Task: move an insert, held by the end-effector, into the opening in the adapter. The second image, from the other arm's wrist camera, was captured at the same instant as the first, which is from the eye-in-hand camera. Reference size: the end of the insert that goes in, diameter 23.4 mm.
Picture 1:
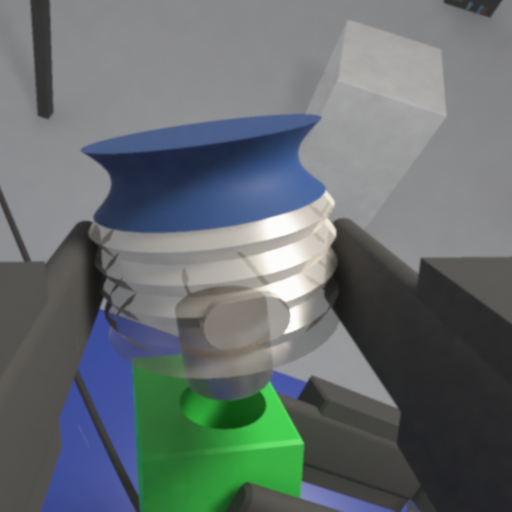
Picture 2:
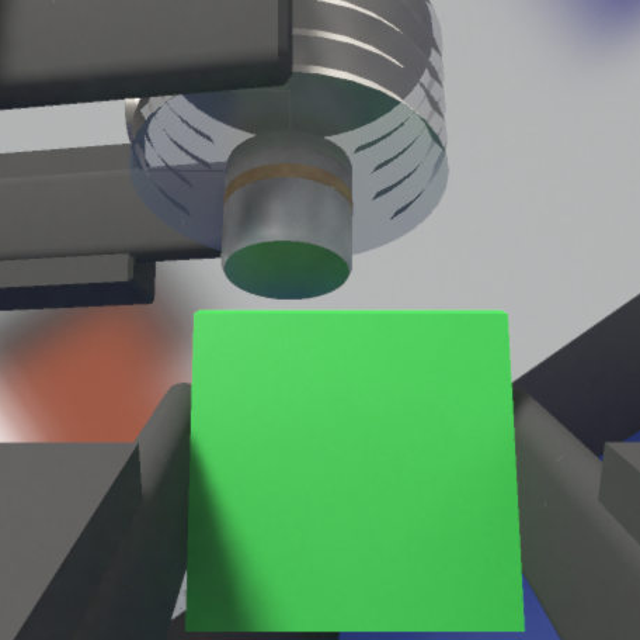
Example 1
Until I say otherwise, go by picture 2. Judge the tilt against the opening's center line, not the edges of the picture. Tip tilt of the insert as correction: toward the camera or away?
As correction, the tip should be tilted 7° away from the camera.
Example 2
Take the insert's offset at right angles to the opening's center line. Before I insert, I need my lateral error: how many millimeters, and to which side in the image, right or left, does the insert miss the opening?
5.6 mm, left
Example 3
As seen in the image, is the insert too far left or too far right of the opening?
Too far left
